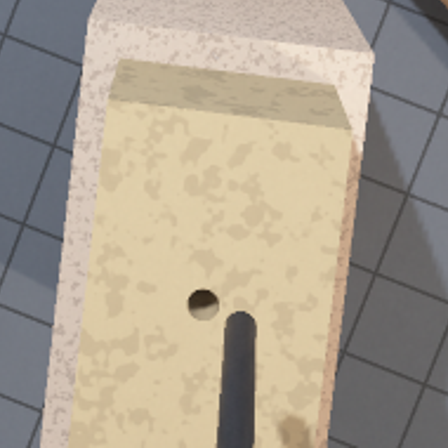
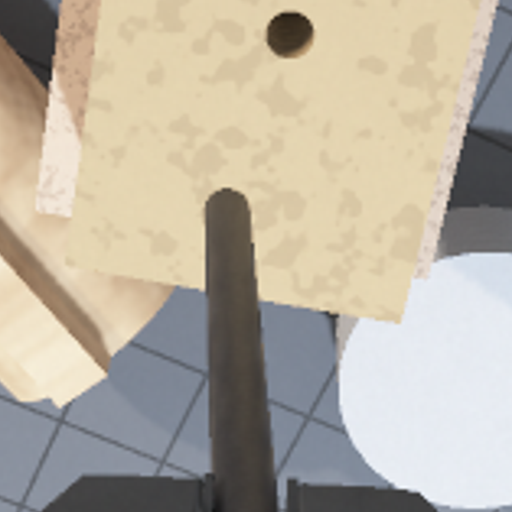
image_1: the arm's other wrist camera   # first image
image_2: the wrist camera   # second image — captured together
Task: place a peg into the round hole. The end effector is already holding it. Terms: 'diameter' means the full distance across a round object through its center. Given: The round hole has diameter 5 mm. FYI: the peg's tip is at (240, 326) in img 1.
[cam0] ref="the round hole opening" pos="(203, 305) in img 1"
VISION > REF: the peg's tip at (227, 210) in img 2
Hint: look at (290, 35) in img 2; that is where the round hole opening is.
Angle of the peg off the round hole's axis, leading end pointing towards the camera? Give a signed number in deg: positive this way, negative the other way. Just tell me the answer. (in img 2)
-4
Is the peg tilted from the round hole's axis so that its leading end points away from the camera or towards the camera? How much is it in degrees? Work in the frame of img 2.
Away, 4°
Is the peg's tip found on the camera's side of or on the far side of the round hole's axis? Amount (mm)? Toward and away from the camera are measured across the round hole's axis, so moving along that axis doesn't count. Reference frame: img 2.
Far side, 8.7 mm
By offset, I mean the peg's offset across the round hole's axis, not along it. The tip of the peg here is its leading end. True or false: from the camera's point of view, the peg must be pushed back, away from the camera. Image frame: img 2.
False
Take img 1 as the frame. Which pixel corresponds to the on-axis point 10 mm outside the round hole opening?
(203, 333)
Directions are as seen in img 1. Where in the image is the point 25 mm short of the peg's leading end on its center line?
(235, 434)
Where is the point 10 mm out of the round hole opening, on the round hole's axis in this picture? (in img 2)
(289, 64)
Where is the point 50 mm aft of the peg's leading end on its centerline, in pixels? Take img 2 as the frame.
(241, 444)
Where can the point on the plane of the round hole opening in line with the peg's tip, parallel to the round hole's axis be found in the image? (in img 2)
(236, 113)
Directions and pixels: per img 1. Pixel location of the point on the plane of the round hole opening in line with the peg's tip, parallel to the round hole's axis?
(235, 249)
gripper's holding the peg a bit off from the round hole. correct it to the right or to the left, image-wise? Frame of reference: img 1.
to the left
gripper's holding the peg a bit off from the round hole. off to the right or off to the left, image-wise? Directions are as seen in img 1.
to the right
